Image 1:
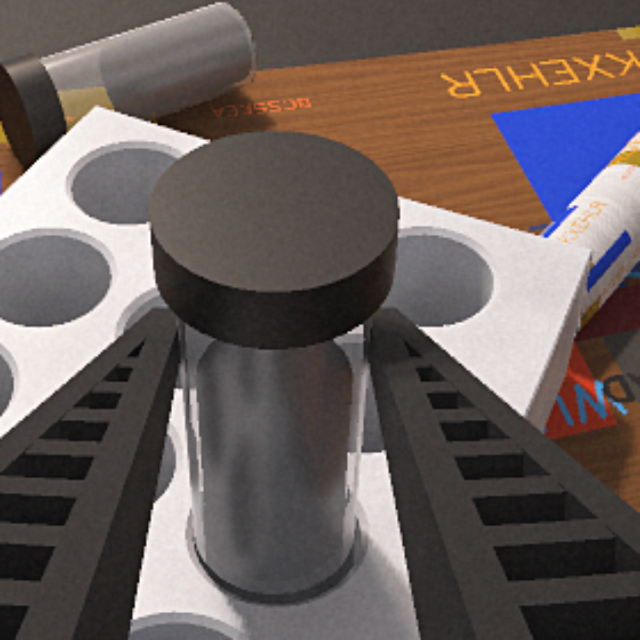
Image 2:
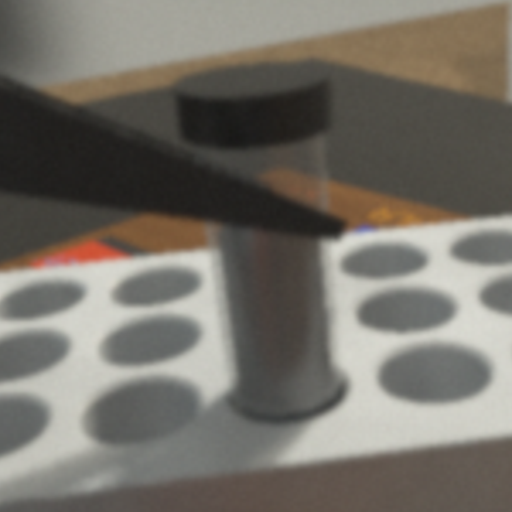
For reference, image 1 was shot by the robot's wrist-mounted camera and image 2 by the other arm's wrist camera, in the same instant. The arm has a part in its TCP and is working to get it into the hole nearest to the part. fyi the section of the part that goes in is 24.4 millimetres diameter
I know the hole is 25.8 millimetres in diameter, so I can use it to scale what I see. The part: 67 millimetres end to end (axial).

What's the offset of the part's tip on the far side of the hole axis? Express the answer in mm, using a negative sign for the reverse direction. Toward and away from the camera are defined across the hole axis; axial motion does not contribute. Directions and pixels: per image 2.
0

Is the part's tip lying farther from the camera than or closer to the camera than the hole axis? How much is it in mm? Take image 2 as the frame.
0 mm

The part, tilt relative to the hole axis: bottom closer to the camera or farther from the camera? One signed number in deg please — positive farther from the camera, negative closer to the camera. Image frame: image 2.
0

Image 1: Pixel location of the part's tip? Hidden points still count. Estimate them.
(274, 532)

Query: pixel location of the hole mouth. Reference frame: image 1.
(277, 531)

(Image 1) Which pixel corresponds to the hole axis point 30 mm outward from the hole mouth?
(277, 408)

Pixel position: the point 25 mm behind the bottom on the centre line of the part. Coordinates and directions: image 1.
(274, 432)

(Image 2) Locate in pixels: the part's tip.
(286, 387)

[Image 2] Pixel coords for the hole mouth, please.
(288, 388)

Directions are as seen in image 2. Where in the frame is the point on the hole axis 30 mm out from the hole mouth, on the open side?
(274, 263)

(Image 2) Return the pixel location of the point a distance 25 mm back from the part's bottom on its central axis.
(274, 284)

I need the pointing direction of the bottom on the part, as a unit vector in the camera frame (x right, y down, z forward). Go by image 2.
[0.07, 0.88, 0.47]

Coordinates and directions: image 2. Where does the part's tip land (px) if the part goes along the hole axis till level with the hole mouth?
(286, 388)

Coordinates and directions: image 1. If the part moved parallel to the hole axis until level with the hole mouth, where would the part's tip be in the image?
(274, 532)
